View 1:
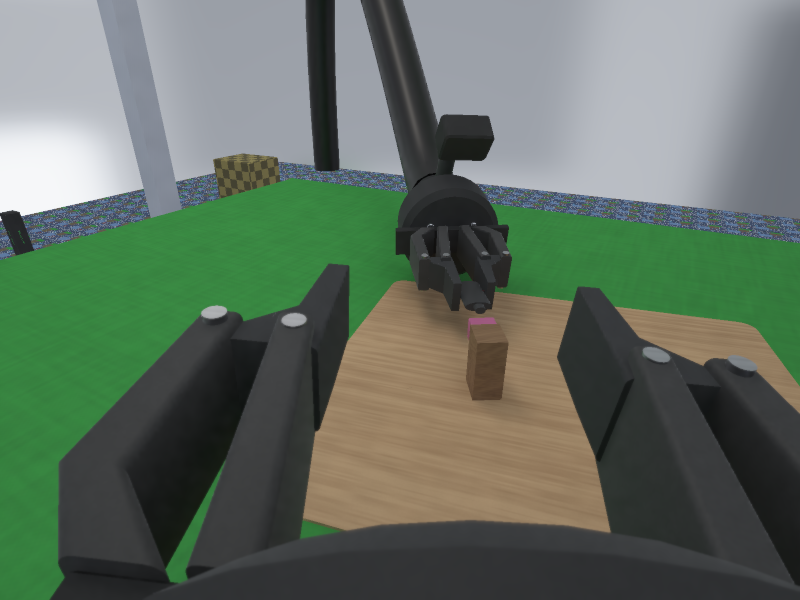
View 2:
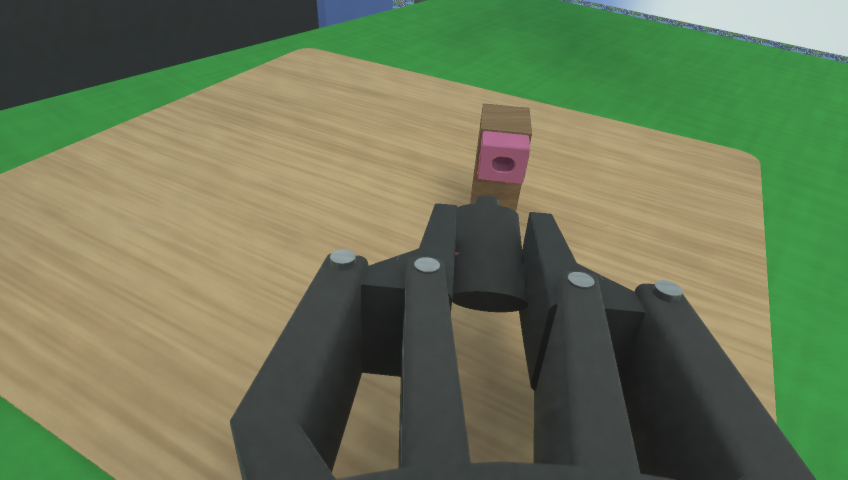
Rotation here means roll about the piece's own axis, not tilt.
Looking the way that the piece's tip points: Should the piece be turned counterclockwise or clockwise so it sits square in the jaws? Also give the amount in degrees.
0°
